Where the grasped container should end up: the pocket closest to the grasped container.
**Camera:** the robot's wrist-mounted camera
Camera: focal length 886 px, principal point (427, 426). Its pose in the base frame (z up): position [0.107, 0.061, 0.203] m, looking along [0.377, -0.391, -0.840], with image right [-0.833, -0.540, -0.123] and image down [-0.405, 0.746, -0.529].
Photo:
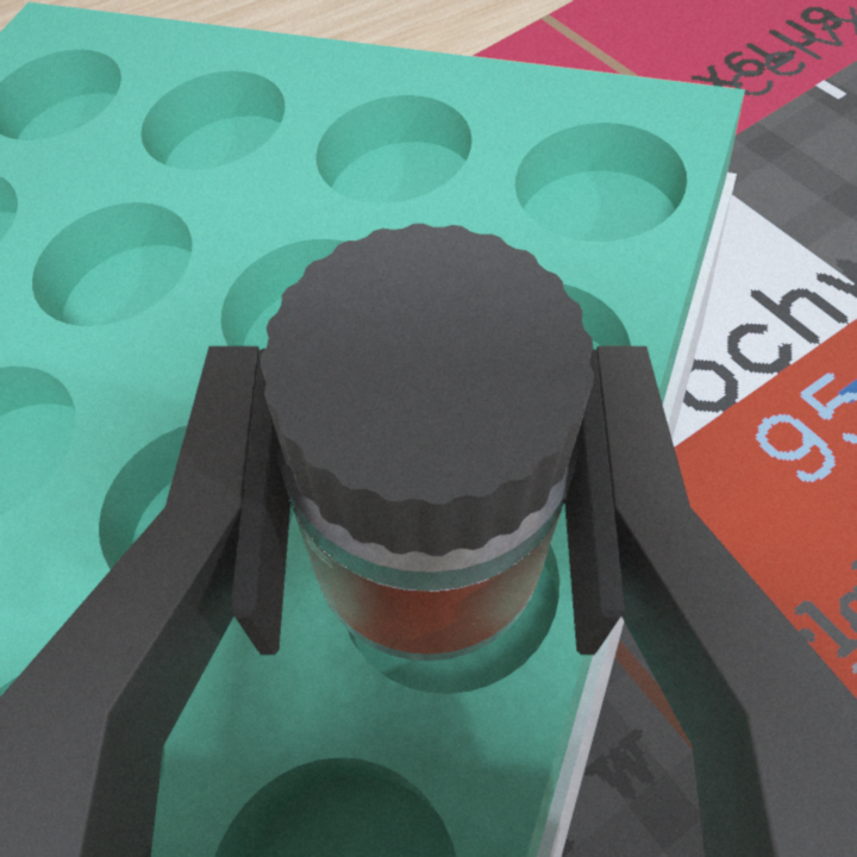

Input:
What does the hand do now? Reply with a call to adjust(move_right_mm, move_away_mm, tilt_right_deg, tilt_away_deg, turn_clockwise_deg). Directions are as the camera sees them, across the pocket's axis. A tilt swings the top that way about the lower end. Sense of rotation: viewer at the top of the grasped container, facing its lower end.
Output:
adjust(1.6, 0.1, -6, 5, 0)
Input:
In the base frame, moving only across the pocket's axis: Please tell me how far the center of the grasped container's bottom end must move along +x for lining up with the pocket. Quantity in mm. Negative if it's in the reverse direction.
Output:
-1.0
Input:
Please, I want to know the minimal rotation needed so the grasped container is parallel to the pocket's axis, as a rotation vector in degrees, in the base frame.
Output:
[-1, 8, 0]
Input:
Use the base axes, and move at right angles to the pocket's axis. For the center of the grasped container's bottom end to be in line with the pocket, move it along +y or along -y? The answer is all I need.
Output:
-y
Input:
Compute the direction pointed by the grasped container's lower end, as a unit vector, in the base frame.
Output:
[0.14, 0.01, -0.99]
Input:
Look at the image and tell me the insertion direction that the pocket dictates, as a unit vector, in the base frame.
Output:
[0.00, 0.00, -1.00]
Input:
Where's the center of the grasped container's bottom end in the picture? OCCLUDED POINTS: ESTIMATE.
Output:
(427, 552)
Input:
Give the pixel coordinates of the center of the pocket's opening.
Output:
(448, 582)
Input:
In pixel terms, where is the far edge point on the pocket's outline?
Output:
(421, 489)
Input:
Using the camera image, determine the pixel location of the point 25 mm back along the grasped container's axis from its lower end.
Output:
(427, 474)
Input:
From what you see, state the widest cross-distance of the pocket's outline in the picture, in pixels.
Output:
221
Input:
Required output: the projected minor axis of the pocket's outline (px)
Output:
206
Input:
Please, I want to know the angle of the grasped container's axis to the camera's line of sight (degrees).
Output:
20
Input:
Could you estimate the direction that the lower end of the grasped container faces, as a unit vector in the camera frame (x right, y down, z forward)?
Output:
[0.00, 0.48, 0.88]
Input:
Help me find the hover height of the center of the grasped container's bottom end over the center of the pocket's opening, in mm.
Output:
12.2
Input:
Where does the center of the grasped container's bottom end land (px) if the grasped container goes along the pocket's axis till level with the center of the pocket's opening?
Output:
(437, 586)
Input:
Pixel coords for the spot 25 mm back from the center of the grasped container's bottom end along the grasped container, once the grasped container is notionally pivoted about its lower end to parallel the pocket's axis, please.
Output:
(400, 462)
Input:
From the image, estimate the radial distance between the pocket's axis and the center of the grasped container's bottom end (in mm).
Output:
1.7
